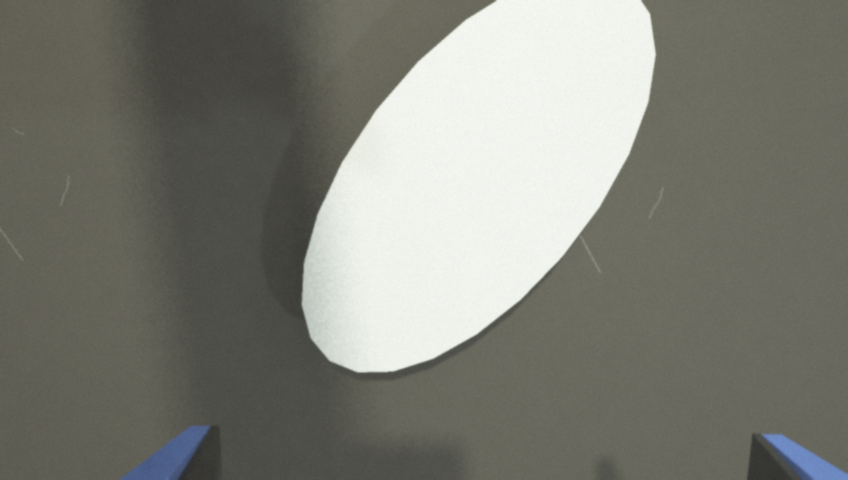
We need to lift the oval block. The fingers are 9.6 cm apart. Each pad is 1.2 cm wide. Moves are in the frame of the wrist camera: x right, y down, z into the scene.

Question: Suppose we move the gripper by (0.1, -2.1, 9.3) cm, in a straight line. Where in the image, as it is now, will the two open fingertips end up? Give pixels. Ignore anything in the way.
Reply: (308, 298) and (618, 302)

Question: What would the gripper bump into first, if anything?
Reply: Nothing

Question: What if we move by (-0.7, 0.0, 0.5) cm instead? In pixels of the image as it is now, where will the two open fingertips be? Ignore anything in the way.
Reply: (191, 447) and (698, 454)

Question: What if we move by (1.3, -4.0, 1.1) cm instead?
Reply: (301, 238) and (787, 243)

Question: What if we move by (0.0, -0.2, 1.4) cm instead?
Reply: (240, 424) and (717, 431)
